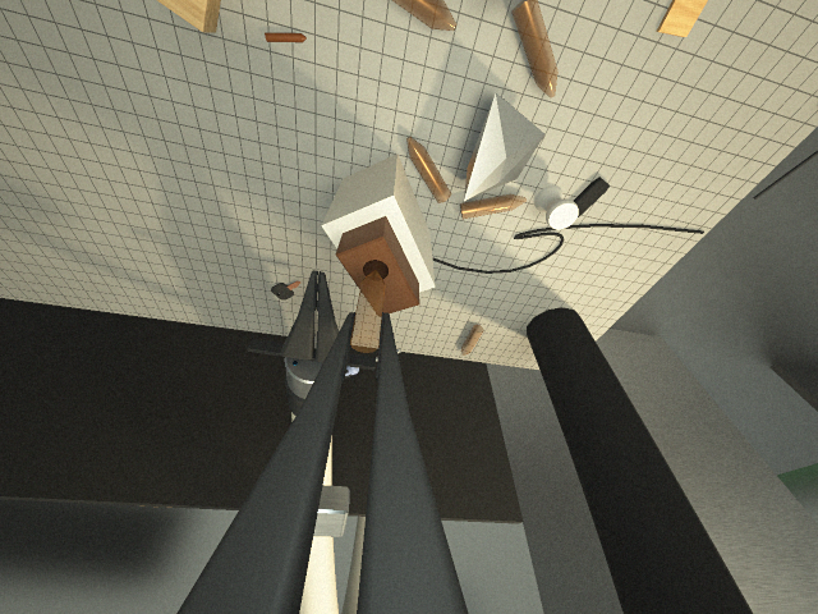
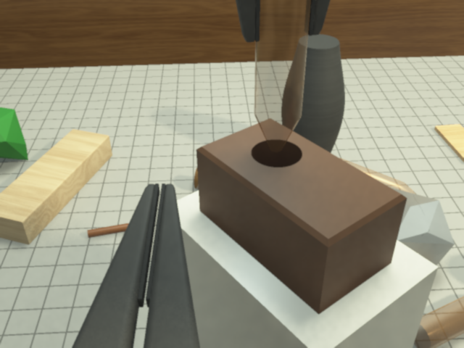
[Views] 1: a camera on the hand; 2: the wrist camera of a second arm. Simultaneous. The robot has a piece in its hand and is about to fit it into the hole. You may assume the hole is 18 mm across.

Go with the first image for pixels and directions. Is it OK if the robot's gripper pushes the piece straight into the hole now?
Yes. It's lined up and straight, so guide it straight in.
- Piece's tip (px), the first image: (375, 272)
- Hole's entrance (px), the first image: (375, 270)
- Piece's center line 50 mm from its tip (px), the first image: (367, 325)
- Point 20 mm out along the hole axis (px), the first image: (373, 289)
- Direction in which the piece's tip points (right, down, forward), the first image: [0.00, -0.69, 0.73]
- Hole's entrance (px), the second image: (276, 152)
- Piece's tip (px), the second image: (275, 149)
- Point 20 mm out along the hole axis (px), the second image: (279, 101)
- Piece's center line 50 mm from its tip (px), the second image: (283, 4)
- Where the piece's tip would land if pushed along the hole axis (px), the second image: (275, 153)
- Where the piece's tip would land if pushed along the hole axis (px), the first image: (375, 270)
